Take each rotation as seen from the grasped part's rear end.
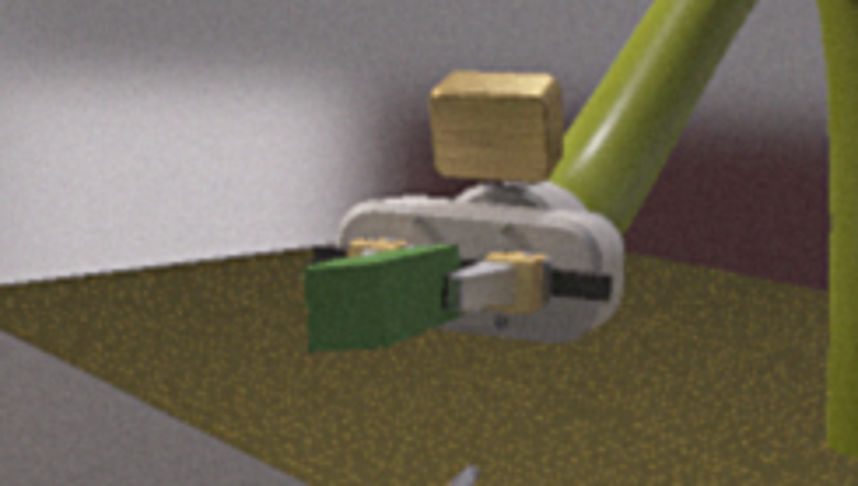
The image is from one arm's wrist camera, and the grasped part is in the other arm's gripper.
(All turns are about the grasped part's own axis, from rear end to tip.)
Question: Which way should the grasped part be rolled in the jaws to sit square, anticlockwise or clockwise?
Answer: anticlockwise
